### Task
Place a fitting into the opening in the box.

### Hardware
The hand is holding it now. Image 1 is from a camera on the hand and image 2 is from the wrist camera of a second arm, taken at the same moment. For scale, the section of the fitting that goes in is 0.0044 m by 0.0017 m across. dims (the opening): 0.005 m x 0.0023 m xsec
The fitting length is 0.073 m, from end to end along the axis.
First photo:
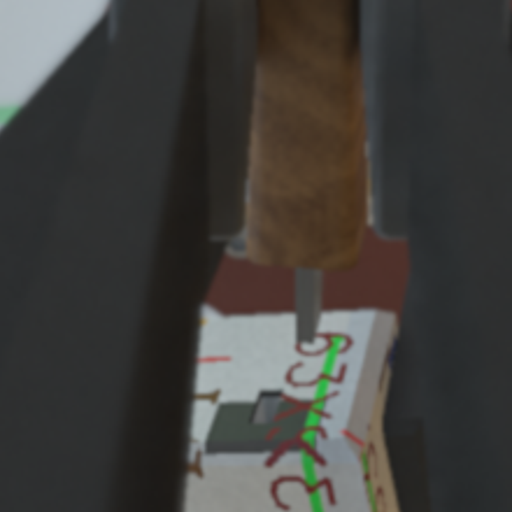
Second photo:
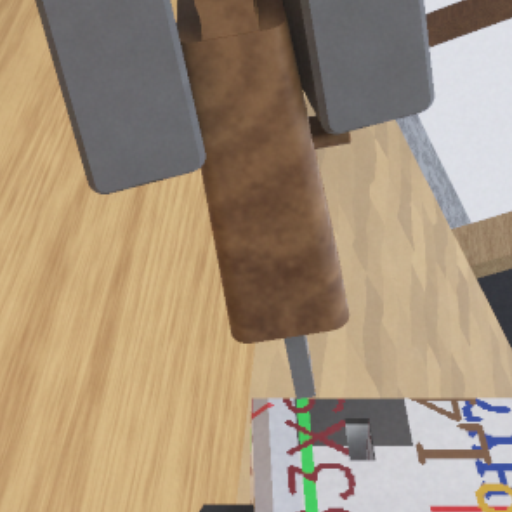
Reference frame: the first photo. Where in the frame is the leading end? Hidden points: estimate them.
(308, 329)
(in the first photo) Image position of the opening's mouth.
(266, 406)
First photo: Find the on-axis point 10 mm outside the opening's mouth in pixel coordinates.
(245, 315)
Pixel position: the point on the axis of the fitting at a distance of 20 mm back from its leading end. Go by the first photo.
(309, 135)
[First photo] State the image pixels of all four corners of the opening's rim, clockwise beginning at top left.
(259, 389), (283, 389), (272, 422), (248, 423)
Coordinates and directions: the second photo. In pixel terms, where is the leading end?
(304, 380)
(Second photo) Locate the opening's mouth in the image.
(359, 438)
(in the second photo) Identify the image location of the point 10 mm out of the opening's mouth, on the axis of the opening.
(366, 356)
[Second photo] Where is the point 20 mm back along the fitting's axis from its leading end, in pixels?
(267, 197)
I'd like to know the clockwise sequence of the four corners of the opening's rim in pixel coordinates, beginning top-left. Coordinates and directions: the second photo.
(344, 417), (369, 417), (375, 460), (349, 460)
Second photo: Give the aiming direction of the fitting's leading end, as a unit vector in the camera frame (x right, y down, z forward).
[0.18, 0.87, 0.46]
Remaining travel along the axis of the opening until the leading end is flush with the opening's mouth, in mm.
8 mm
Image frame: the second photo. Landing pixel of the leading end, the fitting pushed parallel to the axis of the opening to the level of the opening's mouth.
(301, 443)
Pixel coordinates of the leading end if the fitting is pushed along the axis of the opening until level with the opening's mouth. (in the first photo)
(323, 400)
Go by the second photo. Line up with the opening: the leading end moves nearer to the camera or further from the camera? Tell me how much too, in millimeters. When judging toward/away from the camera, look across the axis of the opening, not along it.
1 mm further
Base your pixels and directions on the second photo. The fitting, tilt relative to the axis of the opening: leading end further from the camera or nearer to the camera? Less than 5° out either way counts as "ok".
ok
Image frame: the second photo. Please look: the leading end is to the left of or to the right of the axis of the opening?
left
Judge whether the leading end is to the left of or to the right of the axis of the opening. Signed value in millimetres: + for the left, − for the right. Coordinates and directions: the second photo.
5
